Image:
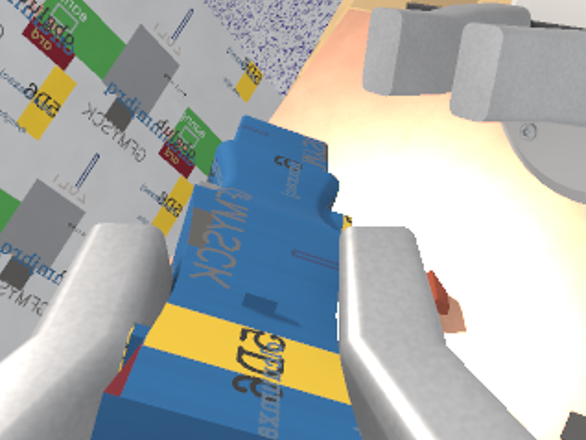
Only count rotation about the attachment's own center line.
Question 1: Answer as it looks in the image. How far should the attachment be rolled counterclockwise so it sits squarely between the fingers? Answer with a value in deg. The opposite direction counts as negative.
20
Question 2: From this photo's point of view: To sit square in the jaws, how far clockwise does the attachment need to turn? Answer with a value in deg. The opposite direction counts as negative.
-20
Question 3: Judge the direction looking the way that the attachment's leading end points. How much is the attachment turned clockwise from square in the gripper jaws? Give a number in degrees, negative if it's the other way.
20
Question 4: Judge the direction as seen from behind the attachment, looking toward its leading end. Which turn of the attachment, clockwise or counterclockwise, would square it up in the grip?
counterclockwise
